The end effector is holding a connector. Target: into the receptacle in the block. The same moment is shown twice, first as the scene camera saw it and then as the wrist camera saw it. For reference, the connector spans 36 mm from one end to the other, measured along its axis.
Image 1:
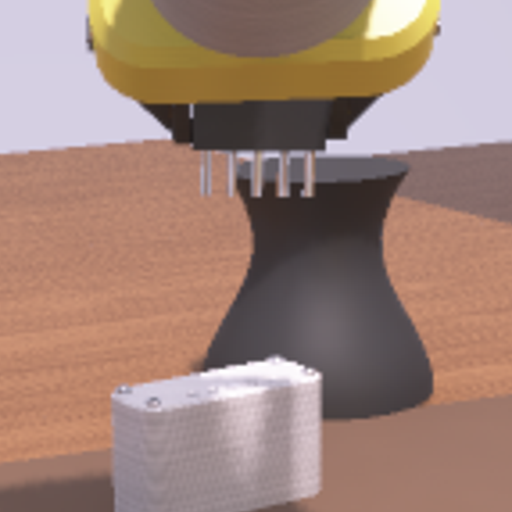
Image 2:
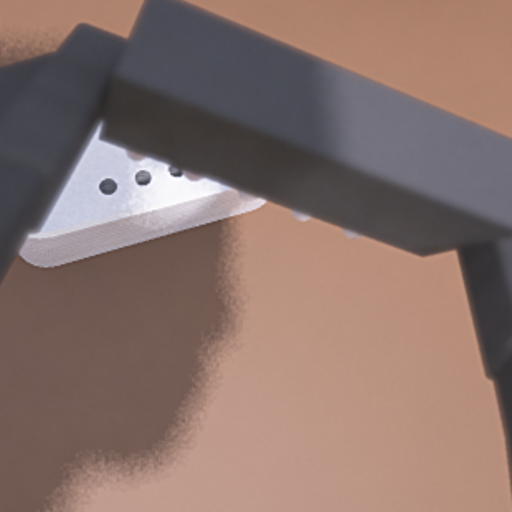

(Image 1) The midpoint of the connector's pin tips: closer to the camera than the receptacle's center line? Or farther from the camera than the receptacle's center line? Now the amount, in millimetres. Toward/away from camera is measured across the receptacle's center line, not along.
21 mm closer
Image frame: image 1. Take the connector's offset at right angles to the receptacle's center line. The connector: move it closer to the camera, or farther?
Farther
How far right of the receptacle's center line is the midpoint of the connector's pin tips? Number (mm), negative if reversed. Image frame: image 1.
8
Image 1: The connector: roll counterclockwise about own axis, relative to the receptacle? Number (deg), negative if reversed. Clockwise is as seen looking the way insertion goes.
-34.7
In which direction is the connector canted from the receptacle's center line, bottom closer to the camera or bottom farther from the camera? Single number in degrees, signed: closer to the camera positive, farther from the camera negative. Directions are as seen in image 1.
-2.6
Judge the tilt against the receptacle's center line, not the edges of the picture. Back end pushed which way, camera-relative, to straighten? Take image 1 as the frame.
Away from the camera.
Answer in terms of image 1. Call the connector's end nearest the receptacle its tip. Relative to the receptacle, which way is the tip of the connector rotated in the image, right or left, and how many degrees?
Left, 2.3 degrees
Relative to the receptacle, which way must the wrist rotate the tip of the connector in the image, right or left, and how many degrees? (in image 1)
Right, 2.3 degrees
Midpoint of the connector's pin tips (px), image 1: [256, 195]
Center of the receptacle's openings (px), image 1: [232, 386]
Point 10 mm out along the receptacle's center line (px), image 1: [232, 357]
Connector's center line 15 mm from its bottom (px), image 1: [258, 147]
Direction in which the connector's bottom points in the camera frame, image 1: [0.00, 0.93, 0.36]
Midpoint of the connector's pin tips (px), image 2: [249, 190]
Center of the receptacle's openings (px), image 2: [177, 169]
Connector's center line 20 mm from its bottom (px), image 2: [293, 156]
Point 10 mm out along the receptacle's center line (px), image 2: [183, 156]
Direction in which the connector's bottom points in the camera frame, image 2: [-0.33, 0.29, 0.90]
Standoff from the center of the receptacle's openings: 68 mm
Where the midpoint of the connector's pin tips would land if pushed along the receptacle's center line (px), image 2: [180, 265]
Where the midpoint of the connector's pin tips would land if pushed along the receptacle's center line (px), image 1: [257, 403]
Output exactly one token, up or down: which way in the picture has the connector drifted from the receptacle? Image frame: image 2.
down
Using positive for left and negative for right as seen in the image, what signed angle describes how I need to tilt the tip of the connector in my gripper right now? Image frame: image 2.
-1.6°
